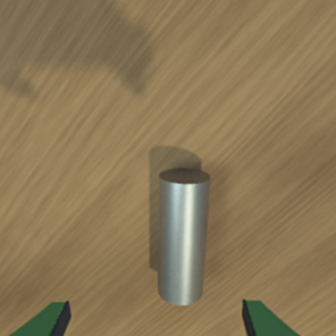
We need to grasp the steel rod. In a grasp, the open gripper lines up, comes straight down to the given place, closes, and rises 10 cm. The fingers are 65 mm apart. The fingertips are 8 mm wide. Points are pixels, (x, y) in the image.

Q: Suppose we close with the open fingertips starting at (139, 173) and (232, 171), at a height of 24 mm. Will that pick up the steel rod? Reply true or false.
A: false
